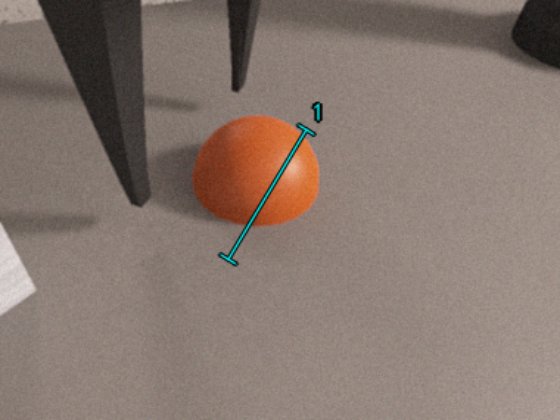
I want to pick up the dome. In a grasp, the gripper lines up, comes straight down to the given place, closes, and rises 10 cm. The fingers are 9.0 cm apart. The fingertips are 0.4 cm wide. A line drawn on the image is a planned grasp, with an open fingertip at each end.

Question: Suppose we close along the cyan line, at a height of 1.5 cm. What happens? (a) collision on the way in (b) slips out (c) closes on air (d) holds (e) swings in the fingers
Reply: b
